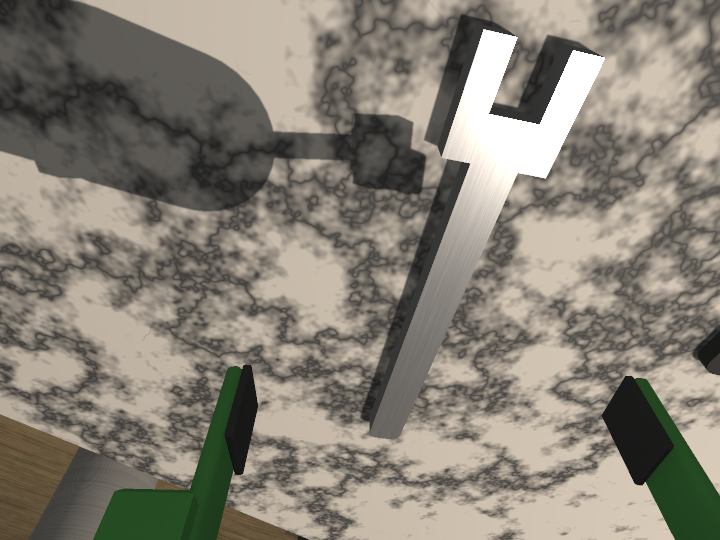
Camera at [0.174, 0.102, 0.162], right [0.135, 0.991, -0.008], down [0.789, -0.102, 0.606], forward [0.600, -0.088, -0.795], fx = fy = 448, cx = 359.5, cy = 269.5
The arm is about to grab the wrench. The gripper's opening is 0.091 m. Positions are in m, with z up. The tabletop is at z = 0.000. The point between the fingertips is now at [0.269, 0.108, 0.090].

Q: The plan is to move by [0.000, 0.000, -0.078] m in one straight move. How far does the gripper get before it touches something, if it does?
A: All the way
